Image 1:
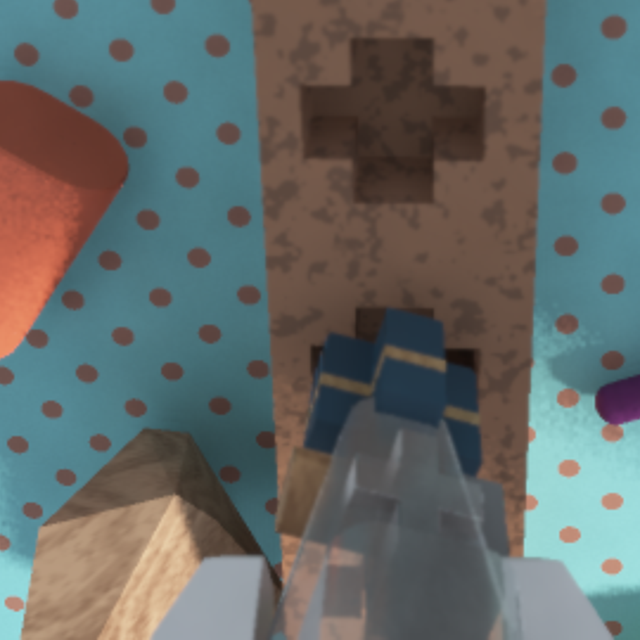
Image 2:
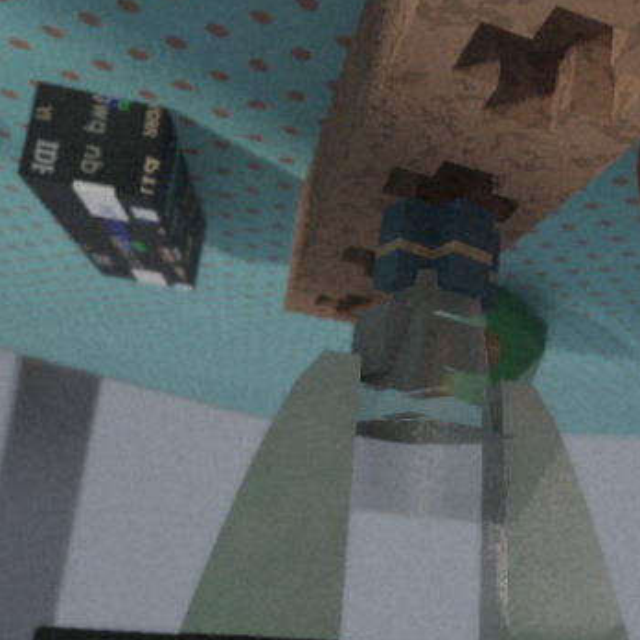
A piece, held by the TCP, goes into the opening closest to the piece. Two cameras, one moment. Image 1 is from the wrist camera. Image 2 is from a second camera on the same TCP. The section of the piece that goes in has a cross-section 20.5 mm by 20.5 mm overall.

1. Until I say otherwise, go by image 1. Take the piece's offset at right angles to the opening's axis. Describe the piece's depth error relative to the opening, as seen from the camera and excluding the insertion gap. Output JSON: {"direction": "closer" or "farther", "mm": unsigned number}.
{"direction": "closer", "mm": 3.8}
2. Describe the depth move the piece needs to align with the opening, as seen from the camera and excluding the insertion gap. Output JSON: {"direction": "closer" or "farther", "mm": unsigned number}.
{"direction": "farther", "mm": 3.8}
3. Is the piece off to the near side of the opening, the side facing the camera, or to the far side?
near
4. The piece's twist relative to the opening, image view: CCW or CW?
CW
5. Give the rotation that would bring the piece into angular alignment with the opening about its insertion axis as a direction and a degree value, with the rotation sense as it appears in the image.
anticlockwise 16 deg
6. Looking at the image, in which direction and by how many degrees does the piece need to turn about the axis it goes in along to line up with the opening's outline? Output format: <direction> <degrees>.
counterclockwise 16
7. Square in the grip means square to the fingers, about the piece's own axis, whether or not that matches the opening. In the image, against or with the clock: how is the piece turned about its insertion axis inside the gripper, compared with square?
with the clock
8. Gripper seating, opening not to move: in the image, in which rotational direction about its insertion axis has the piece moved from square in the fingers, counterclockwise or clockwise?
Clockwise
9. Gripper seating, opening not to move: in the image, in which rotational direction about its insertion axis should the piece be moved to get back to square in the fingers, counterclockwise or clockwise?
Counterclockwise
